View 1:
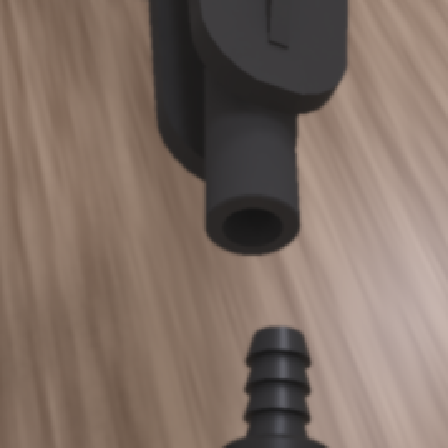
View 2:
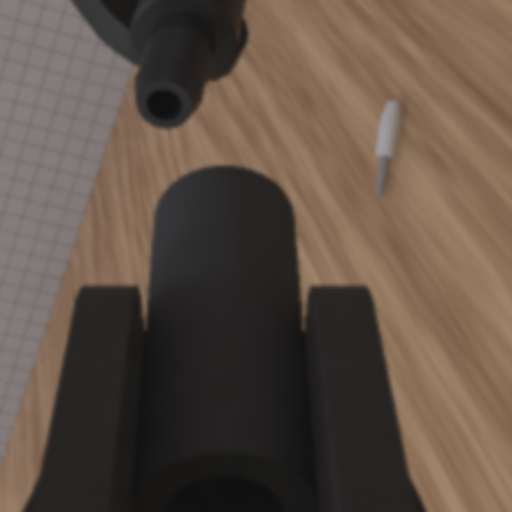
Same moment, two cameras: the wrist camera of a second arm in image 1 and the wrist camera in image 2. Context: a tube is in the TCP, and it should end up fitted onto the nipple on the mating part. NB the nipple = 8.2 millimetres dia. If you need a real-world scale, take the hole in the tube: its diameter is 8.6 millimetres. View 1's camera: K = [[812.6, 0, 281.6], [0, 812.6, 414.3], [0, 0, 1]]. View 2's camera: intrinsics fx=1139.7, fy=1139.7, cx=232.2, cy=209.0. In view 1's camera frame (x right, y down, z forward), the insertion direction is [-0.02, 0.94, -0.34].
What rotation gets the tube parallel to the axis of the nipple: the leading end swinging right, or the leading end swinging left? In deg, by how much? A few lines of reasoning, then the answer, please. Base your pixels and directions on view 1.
Leading end at (252,228)
20 mm back along its center line: (249,122)
If it were straight, that would be at (256,112)
The difference has a component of 6.6 px left
At about 6.61 px/mm, that's 6.6 / 6.61 = 1.0 mm
Its rear end leans asin(1.0 / 20) = 3° that way, so its leading end points right
Answer: Left, 3°
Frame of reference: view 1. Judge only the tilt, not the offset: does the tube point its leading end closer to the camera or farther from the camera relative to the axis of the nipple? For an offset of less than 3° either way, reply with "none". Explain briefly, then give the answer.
Leading end at (252,228)
20 mm back along its center line: (249,122)
If it were straight, that would be at (256,112)
The difference has a component of 9.0 px farther from the camera
At about 4.49 px/mm, that's 9.0 / 4.49 = 2.0 mm
Its rear end leans asin(2.0 / 20) = 6° that way, so its leading end points closer to the camera
Answer: Closer
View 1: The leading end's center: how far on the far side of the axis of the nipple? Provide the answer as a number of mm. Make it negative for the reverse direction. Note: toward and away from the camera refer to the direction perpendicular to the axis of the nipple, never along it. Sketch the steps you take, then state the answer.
View 1: leading end at (252,228), nipple at (278,337)
View 2: leading end at (224,221), nipple at (164,105)
Let g be the gap along the axis, d the offset away from view 1's camera, and s the offset to the right in view 1
s ≈ -3.8 mm
In view 1 it looks 15.3 mm out along the axis: 0.91 g - 0.42 d - 0.01 s = 15.3
In view 2 it looks 8.7 mm across the axis (right is positive): 0.99 d - 0.12 s = 8.7
Solving: g = 20.6 mm, d = 8.3 mm
Answer: 8.3
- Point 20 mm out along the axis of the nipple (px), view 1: (281,199)
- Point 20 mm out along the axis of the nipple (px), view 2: (133,213)
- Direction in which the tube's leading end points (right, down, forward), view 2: [-0.01, -0.60, 0.80]
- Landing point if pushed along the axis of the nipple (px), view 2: (245,106)
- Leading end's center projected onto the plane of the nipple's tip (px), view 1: (248,362)
